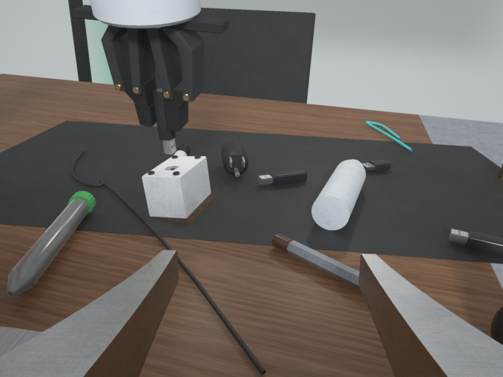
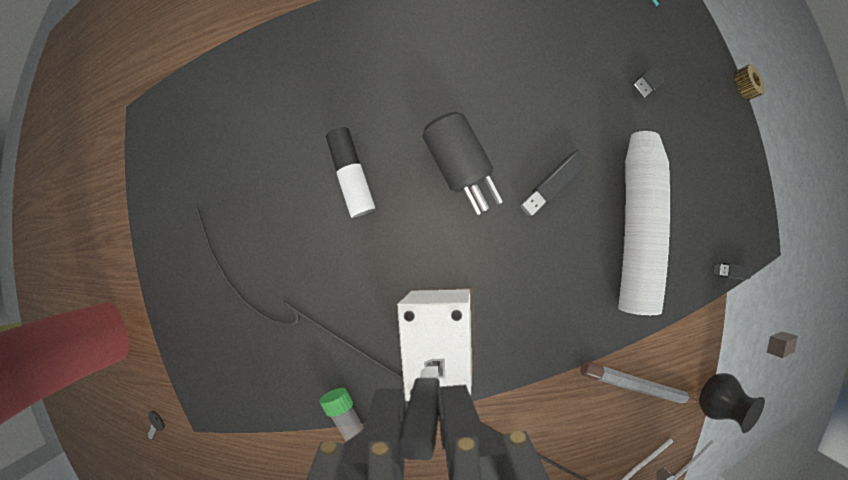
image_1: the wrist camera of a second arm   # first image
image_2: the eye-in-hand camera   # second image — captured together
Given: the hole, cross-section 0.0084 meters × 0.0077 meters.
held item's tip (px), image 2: [430, 374]
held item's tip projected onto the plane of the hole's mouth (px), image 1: [172, 167]
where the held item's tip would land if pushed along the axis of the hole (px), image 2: [433, 363]
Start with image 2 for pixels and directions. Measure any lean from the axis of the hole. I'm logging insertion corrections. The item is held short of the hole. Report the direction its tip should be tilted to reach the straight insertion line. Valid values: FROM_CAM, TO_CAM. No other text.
FROM_CAM
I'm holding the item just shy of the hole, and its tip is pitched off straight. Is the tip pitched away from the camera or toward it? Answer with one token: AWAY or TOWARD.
TOWARD
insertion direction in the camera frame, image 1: [0.09, 0.93, 0.37]
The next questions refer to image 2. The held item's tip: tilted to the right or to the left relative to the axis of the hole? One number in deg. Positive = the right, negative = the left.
-4
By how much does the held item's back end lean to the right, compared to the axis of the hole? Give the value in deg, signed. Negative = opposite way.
4
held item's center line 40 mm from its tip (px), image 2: [420, 430]
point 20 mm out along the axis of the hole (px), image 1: [167, 144]
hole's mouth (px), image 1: [171, 168]
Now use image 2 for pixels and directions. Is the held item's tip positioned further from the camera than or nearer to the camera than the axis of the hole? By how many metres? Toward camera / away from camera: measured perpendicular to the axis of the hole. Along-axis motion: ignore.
nearer, 0.0027 m
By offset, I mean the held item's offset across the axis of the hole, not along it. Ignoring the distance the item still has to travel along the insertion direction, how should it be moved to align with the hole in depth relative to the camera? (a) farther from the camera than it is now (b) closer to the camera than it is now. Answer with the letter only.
a
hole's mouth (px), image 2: [434, 368]
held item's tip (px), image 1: [170, 152]
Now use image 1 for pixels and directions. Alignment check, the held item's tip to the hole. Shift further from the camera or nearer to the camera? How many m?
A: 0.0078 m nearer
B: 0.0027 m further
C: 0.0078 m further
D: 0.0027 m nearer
D
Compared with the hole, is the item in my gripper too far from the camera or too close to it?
It's too far from the camera.
